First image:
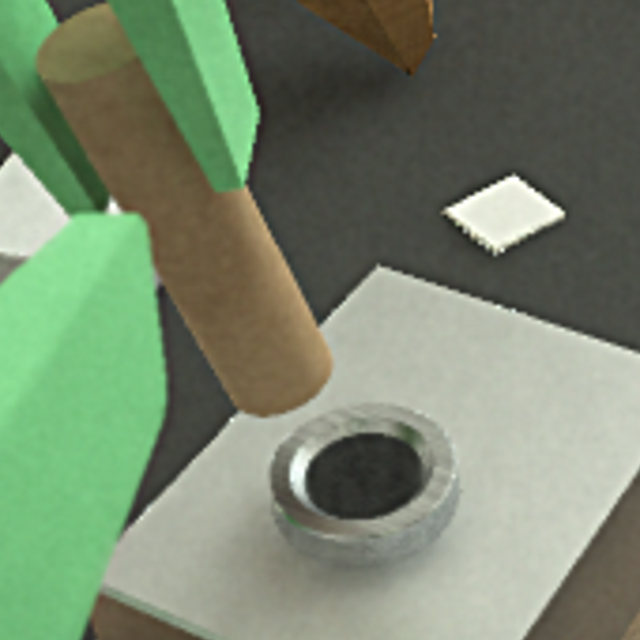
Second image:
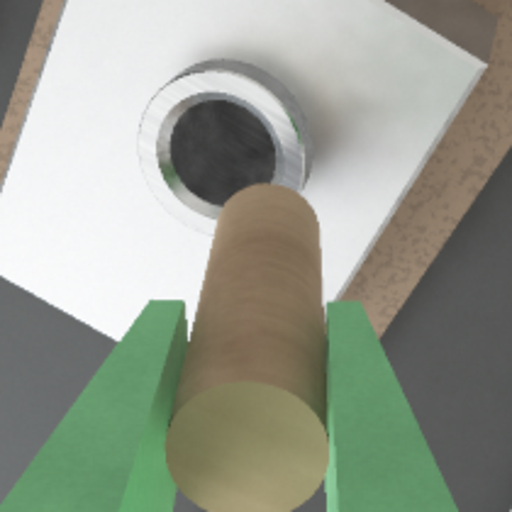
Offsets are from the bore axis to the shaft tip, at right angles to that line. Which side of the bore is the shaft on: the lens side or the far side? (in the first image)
the far side

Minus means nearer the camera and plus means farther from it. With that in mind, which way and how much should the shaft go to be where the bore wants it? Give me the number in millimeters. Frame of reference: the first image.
-9.8 mm

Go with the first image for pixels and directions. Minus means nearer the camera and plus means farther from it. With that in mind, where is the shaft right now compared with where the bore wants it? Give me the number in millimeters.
+9.8 mm

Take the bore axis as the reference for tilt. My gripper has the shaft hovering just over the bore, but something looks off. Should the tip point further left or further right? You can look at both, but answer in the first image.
Further left.

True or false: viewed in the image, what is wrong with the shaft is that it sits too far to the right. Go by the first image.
False

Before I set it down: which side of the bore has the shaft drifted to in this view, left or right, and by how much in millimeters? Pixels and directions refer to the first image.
Left, 9.7 millimeters

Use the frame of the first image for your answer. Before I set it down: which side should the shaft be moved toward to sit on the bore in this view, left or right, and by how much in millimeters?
Right, 9.7 millimeters
